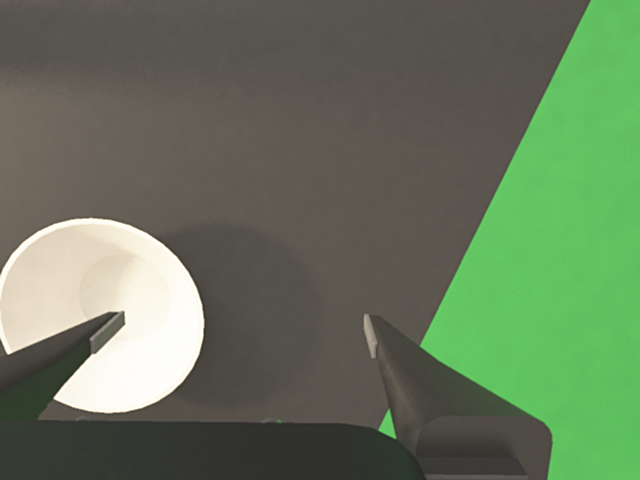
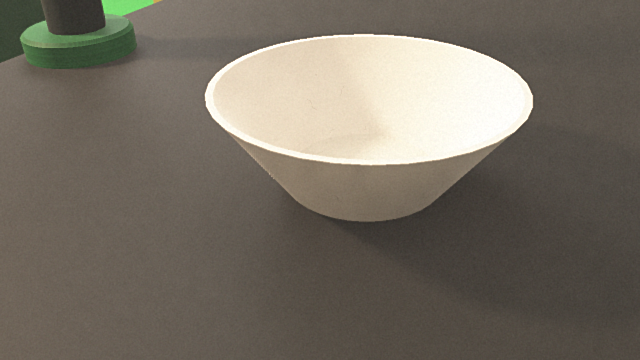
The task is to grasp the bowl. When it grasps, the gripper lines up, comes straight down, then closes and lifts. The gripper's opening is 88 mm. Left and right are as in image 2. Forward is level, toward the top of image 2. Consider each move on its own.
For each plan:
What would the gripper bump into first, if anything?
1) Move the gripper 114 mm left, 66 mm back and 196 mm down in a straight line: The bowl
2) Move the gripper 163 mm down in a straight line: Nothing
